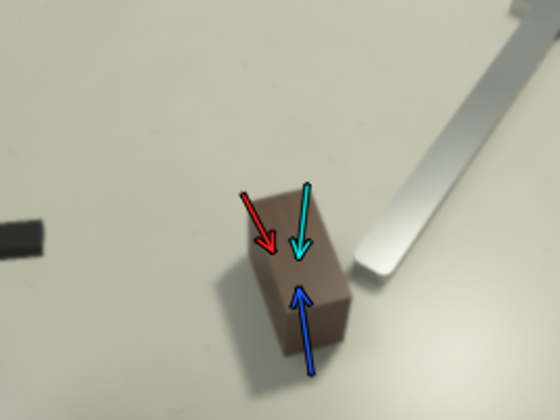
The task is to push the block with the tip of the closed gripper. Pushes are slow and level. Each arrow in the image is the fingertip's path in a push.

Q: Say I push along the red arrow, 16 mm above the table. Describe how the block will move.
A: It slides along with almost no turn.
